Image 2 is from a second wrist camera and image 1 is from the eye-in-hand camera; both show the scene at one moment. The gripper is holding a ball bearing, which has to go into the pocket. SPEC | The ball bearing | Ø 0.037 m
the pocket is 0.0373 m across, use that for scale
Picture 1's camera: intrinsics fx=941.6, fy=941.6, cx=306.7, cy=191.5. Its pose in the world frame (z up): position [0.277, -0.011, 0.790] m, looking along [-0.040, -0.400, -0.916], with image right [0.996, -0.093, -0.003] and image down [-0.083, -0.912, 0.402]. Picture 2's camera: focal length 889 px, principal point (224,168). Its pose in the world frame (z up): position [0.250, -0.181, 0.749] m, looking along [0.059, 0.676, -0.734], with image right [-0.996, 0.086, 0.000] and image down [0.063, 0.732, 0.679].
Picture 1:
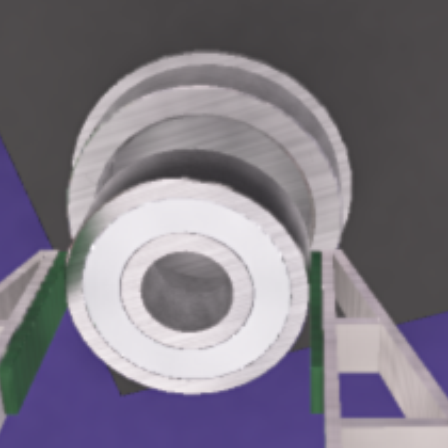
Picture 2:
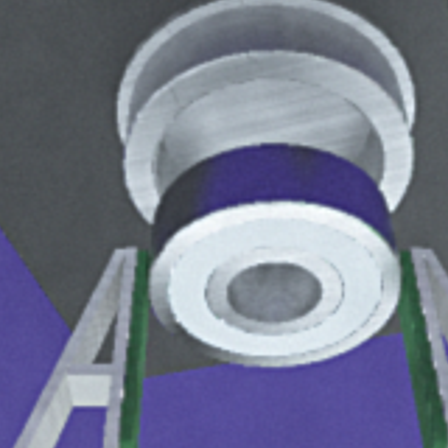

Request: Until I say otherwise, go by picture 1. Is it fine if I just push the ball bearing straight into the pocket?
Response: Yes. It's lined up and straight, so slide it straight in.

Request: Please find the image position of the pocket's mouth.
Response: (204,218)

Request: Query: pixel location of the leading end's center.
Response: (196,255)

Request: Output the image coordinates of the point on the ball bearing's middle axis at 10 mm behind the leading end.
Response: (188,285)

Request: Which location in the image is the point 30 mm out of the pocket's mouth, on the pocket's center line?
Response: (183,306)

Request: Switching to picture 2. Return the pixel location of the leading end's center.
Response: (271,232)

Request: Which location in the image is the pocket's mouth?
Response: (267,171)

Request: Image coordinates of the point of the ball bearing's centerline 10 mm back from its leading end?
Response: (273,282)

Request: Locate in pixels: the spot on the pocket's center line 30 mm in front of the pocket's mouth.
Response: (275,315)

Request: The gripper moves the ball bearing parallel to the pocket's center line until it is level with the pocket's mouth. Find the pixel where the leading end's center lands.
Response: (267,171)

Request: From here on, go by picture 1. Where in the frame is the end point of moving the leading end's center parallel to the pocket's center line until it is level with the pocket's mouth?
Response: (204,218)

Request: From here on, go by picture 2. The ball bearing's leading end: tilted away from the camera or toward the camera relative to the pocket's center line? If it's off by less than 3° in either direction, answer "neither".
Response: neither
